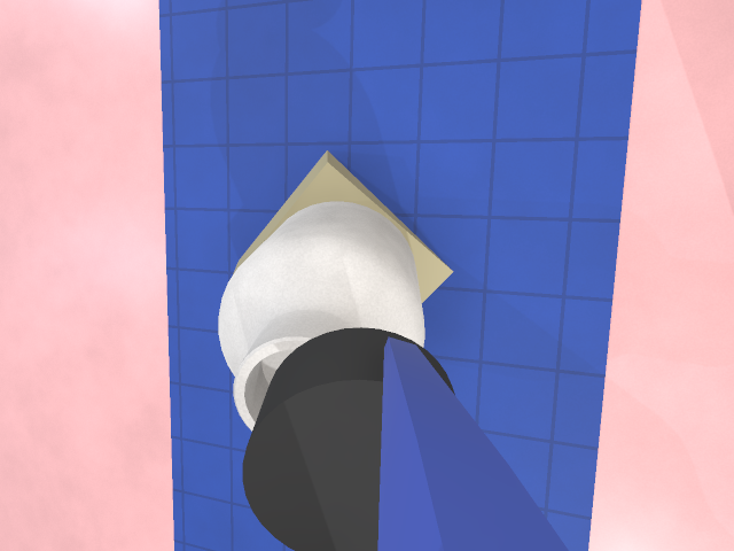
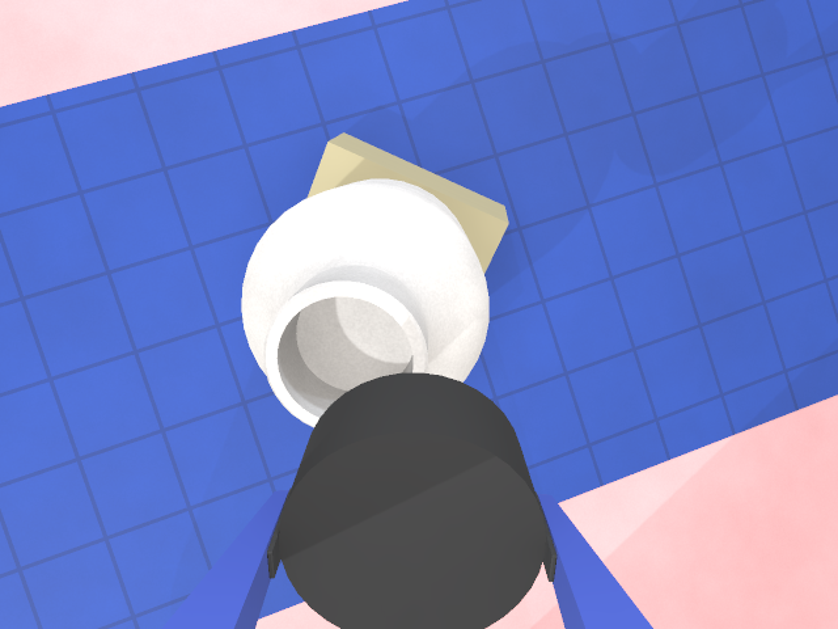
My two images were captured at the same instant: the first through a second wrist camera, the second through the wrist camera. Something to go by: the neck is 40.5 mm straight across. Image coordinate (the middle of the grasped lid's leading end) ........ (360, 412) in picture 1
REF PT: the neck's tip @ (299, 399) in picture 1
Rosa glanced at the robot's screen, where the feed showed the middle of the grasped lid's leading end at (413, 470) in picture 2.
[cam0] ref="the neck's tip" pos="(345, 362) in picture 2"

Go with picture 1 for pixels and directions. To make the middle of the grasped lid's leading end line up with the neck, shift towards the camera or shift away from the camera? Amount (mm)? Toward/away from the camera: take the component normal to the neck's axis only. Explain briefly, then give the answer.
Picture 1: leading end at (360, 412), neck at (299, 399)
Picture 2: leading end at (413, 470), neck at (345, 362)
Let g be the gap along the axis, d the offset away from picture 1's camera, and s the offset to the right in picture 1
s ≈ 16.7 mm
In picture 1 it looks -1.1 mm out along the axis: 0.59 g + 0.8 d - 0.08 s = -1.1
In picture 2 it looks 21.8 mm across the axis (right is positive): -0.89 d + 0.46 s = 21.8
Solving: g = 21.9 mm, d = -15.9 mm
So: Away, 15.9 mm

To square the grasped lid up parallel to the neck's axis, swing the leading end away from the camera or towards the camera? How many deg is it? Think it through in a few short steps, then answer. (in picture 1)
If it were straight, the grasped lid would be seen about 36° from end-on
It's seen about 36° from end-on
Its back end leans 36 - 36 = 0°
So: 0°

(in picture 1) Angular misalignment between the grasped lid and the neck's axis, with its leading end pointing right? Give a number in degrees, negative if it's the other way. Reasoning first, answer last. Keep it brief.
Leading end at (360, 412)
20 mm back along its center line: (359, 475)
If it were straight, that would be at (354, 475)
The difference has a component of 5.1 px right
At about 5.02 px/mm, that's 5.1 / 5.02 = 1.0 mm
Its back end leans asin(1.0 / 20) = 3° that way, so its leading end points left
So: -3
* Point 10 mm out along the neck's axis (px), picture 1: (292, 420)
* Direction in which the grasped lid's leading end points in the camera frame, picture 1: [0.00, -0.33, 0.95]
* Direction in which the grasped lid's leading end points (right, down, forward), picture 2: [0.00, -0.33, 0.95]
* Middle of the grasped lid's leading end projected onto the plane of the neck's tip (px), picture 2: (416, 419)
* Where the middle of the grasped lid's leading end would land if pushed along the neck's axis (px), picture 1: (365, 365)

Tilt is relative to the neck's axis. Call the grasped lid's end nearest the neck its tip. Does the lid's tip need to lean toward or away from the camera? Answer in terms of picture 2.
It needs to lean away from the camera.

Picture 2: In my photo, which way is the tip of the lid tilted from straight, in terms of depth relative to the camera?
Toward the camera
